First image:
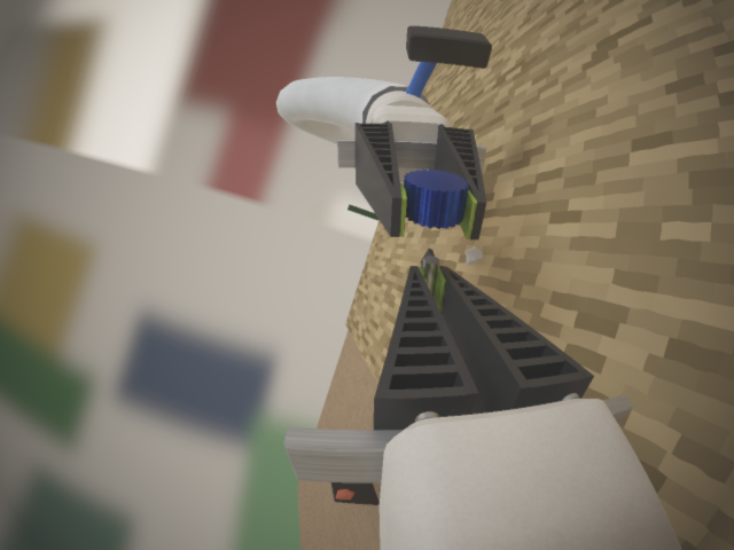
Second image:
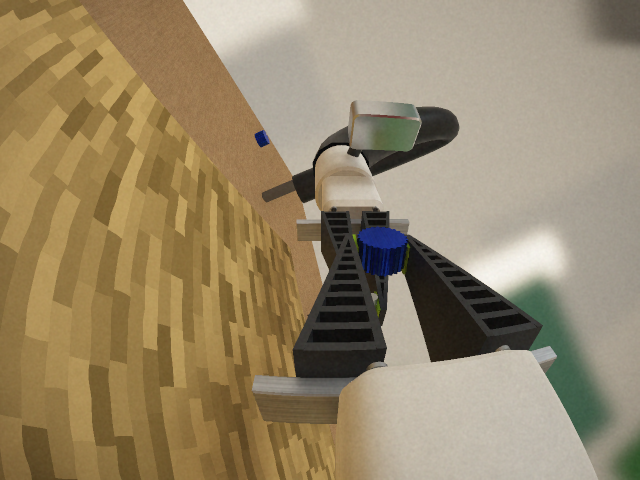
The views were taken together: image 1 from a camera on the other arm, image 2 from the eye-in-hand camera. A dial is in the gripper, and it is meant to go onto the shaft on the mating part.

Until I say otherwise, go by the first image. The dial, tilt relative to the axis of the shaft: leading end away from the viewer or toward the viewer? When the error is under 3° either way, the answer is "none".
none
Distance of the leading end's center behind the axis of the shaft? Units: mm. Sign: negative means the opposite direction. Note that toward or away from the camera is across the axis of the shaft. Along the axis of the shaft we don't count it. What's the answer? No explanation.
-1
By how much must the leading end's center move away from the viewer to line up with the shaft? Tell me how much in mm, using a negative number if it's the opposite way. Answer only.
+1
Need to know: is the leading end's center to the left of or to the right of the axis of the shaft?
left
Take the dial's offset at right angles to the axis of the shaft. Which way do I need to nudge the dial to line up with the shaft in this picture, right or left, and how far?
Right, 2 mm
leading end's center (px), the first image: [432, 214]
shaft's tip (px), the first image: [431, 259]
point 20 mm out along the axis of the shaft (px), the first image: [437, 219]
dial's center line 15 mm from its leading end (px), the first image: [436, 179]
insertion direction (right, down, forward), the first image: [0.00, 0.81, 0.59]
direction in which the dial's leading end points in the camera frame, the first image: [0.00, 0.79, 0.61]
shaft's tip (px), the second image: [371, 296]
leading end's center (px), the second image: [379, 262]
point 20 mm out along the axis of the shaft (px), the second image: [375, 267]
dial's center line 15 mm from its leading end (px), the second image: [382, 237]
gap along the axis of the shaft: 23 mm
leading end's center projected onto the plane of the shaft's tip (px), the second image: [375, 296]
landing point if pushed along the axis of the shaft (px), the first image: [427, 260]
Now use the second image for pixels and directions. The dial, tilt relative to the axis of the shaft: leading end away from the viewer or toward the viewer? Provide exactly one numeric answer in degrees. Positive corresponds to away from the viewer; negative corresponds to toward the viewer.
-1
